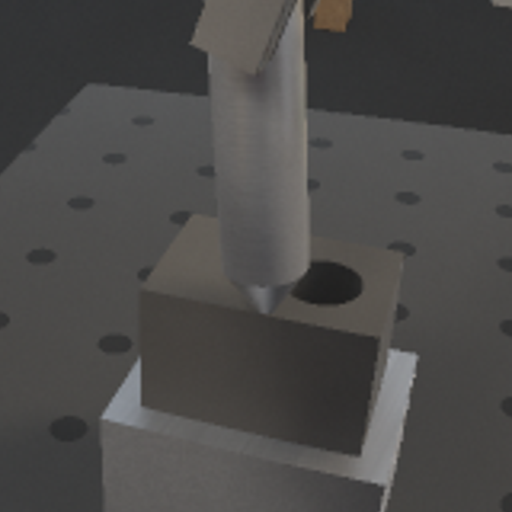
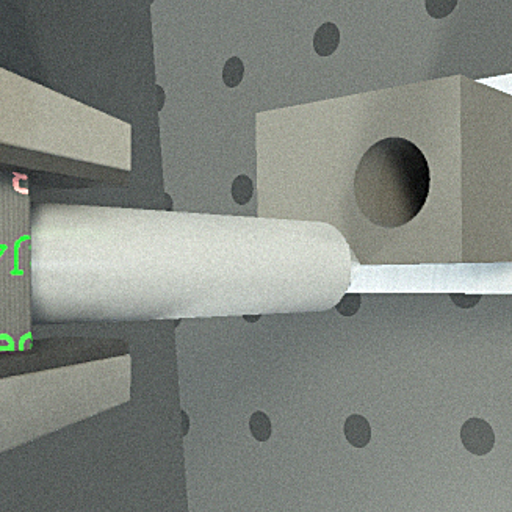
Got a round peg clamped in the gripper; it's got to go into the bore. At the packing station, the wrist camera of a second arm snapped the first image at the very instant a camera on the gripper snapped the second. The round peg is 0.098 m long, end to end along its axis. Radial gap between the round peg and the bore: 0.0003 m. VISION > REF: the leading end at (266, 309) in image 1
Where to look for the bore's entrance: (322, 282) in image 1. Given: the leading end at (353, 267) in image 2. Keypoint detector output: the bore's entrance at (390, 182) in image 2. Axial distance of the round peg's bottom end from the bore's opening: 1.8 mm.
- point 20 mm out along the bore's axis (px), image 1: (330, 202)
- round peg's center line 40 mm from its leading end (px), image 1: (259, 129)
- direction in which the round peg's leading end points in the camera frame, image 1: [0.08, 0.91, 0.41]
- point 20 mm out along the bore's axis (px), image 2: (331, 174)
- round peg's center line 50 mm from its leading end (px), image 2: (150, 264)
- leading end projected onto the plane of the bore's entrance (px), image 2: (358, 266)
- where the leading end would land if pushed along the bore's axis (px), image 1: (265, 316)
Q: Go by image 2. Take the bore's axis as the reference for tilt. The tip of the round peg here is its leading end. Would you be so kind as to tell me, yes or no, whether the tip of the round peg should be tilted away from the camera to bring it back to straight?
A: Yes
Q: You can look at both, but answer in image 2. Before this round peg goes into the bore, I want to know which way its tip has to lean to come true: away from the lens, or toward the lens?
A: Away from the lens
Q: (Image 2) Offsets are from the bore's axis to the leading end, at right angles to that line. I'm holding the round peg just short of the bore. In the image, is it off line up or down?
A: down
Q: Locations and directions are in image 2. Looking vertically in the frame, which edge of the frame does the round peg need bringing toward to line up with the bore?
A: The top edge
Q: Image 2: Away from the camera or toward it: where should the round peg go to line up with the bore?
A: Toward it
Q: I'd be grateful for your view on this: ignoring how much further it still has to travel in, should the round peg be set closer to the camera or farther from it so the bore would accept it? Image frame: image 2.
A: closer
